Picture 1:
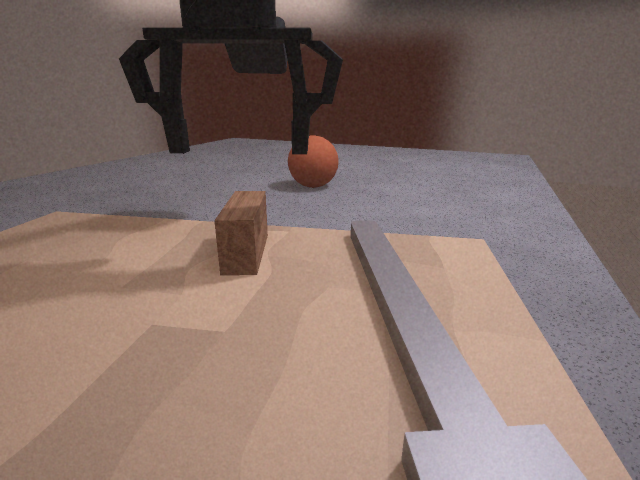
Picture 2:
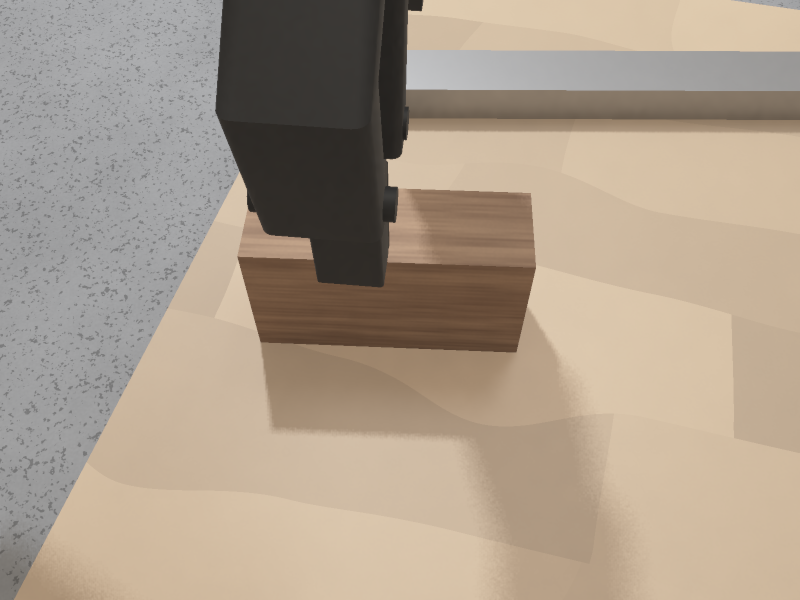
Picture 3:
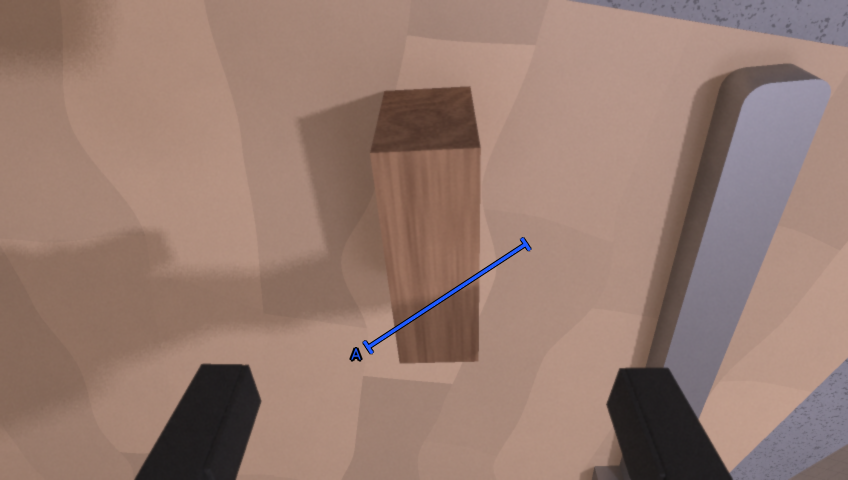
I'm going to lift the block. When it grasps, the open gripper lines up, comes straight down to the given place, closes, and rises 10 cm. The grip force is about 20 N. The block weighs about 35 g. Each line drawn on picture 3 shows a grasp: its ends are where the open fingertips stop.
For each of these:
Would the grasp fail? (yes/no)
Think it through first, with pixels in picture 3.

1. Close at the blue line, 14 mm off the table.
Open fingertips: [368, 347] and [525, 244]
Way in: clear.
The fingers overlap it by 23 mm from their tips.
They meet a corner or a slope.
That's too steep for friction to hold.
Answer: yes
